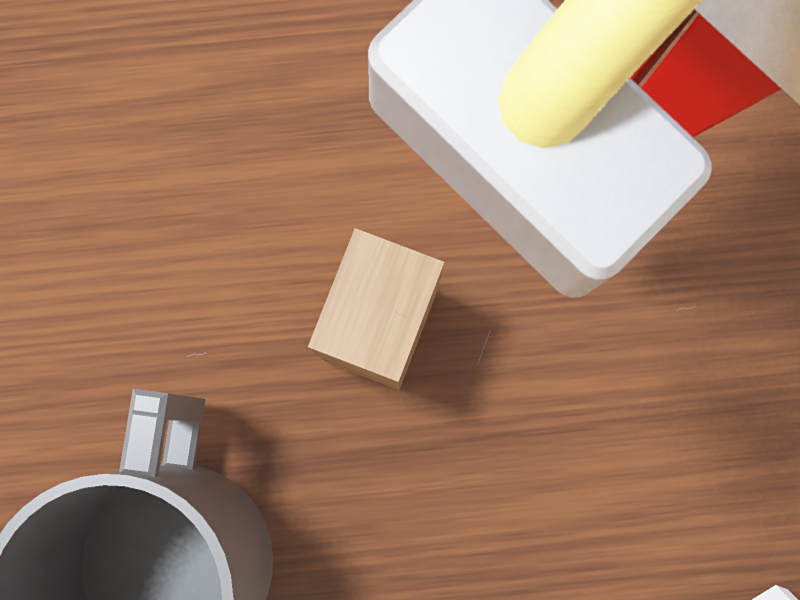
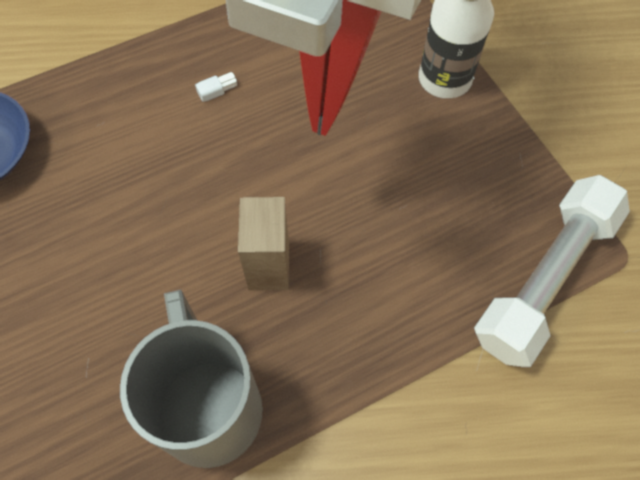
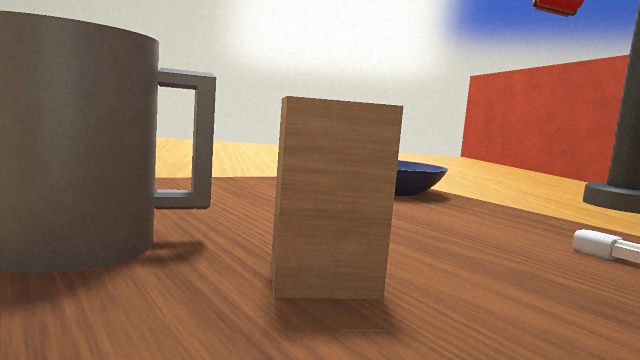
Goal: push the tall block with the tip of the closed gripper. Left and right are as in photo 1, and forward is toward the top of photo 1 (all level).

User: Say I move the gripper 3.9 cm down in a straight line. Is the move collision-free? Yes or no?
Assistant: Yes
